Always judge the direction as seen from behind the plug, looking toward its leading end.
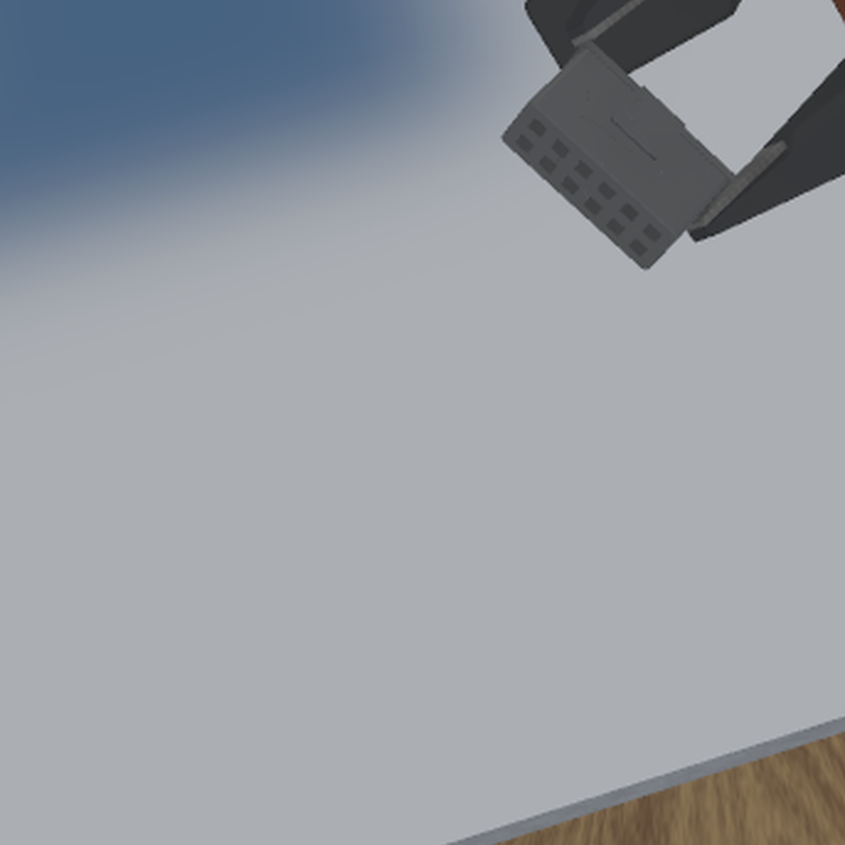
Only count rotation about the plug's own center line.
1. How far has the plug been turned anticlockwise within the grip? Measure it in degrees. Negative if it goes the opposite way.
-18
